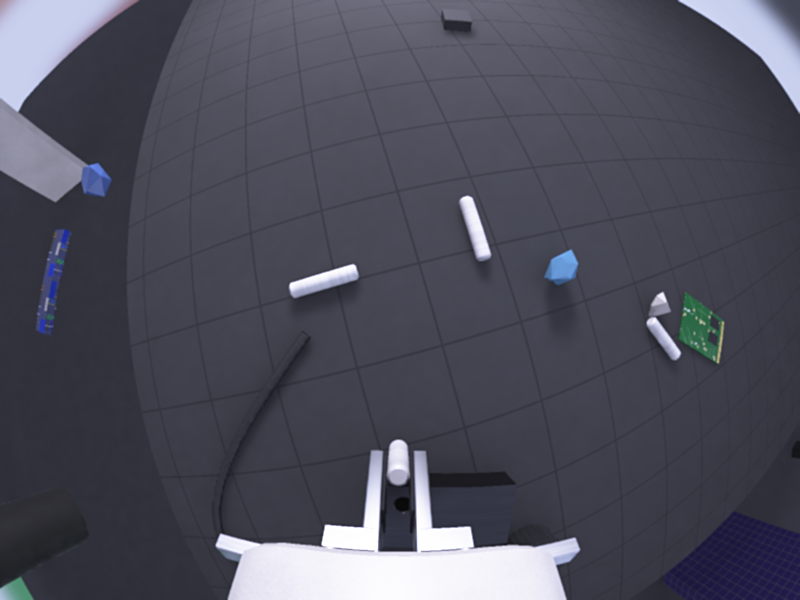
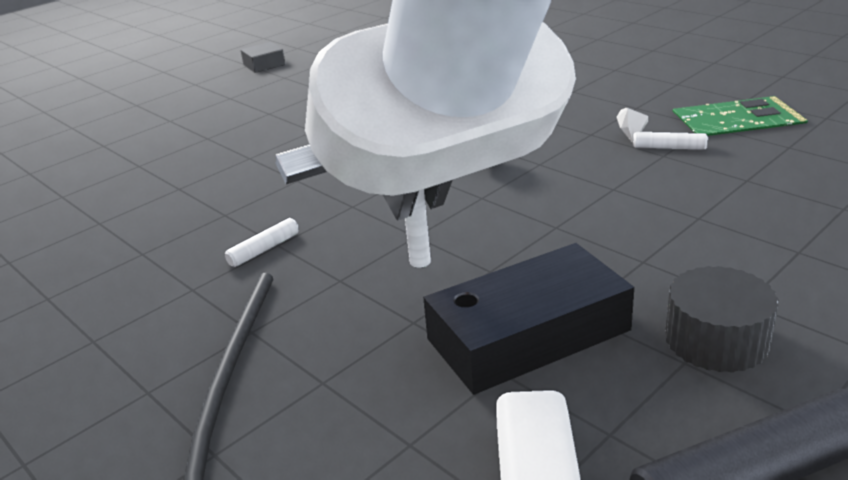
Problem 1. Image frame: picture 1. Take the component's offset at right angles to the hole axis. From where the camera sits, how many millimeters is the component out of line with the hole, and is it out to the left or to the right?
2 mm, to the left
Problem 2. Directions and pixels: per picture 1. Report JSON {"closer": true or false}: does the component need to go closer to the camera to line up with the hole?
{"closer": false}
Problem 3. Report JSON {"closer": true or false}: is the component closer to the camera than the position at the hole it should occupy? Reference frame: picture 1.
{"closer": true}
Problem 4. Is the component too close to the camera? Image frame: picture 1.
Yes.
